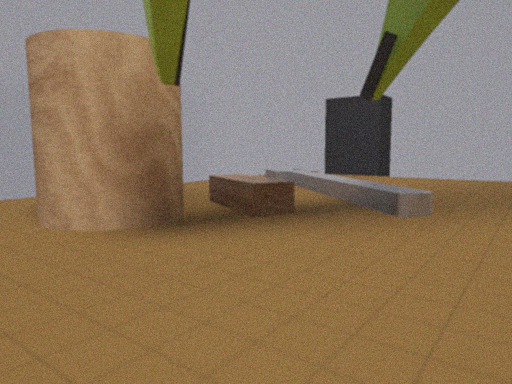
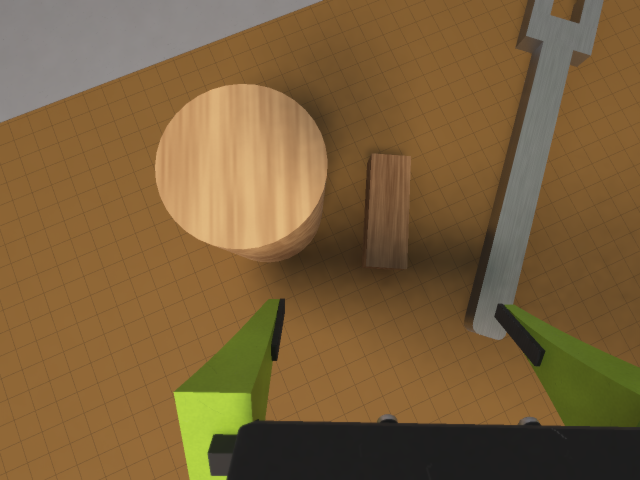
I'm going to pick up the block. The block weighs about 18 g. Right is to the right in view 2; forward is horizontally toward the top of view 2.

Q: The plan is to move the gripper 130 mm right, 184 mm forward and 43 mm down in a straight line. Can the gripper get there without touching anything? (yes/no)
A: yes
